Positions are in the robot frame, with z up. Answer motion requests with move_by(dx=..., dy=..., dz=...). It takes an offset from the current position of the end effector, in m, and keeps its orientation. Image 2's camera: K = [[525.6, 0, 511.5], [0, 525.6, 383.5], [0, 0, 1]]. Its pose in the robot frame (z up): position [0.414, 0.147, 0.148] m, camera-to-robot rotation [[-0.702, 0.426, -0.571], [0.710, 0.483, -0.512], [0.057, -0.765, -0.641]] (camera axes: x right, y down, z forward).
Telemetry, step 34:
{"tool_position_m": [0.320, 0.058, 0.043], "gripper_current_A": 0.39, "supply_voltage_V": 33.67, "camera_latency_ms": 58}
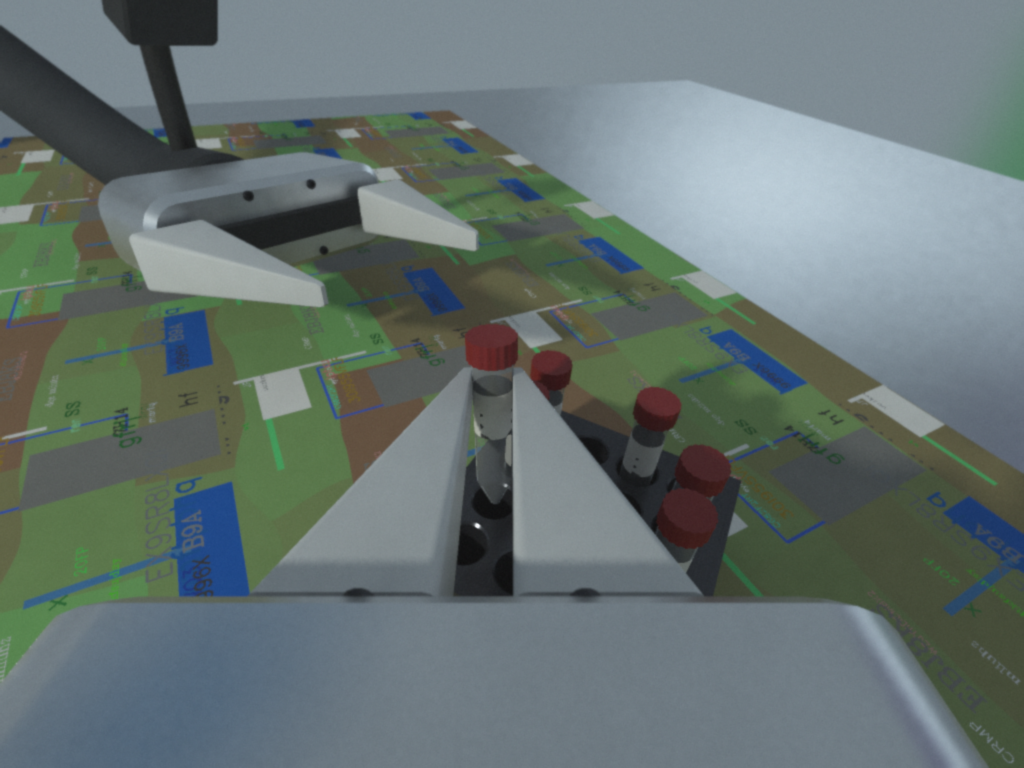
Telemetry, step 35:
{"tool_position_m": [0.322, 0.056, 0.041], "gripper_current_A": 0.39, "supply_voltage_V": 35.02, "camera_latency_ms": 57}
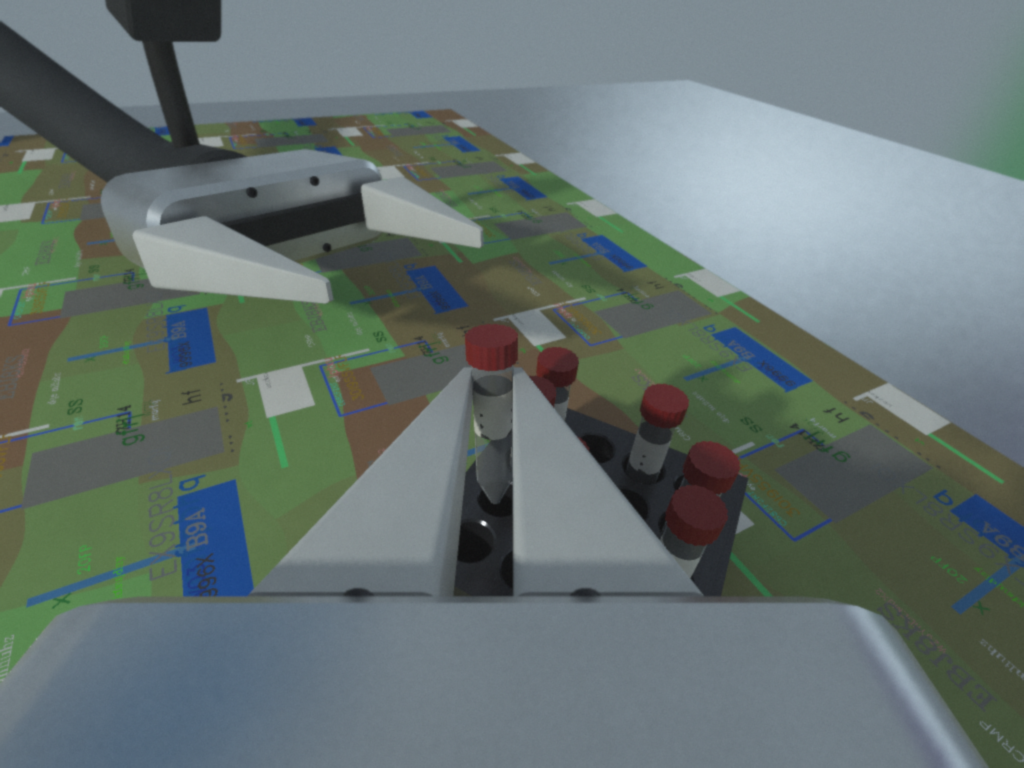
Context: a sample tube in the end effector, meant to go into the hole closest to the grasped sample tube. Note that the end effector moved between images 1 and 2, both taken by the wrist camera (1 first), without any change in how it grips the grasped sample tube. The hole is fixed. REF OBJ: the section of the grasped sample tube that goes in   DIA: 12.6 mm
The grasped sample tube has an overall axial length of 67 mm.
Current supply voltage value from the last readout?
35.02 V
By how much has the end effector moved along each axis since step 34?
[0.002, -0.002, -0.002]
